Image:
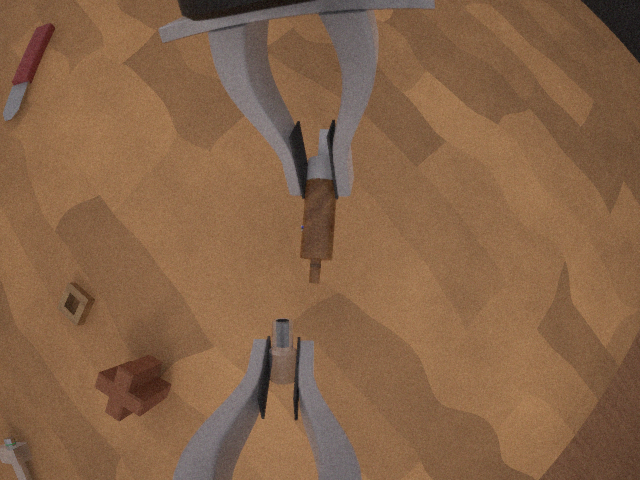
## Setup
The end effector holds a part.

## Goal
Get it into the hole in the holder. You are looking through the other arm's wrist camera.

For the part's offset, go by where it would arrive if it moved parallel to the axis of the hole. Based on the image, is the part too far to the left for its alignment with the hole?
No
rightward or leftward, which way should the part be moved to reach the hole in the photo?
leftward
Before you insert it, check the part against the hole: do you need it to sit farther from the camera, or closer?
Closer
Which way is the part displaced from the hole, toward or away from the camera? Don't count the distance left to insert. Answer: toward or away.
away
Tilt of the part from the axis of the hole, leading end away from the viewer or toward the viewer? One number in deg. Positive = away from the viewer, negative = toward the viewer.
-8
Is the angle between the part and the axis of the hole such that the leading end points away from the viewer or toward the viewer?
Toward
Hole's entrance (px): [282, 320]
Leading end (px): [314, 283]
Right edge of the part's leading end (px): [319, 283]
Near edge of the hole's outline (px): [282, 322]
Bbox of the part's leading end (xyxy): [308, 282, 319, 283]
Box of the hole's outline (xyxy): [276, 318, 289, 322]
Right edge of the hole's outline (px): [289, 320]
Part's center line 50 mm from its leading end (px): [323, 163]
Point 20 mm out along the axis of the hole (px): [282, 265]
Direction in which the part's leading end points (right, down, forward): [-0.08, 0.99, -0.12]
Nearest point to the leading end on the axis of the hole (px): [282, 289]
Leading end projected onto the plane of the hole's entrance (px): [313, 311]
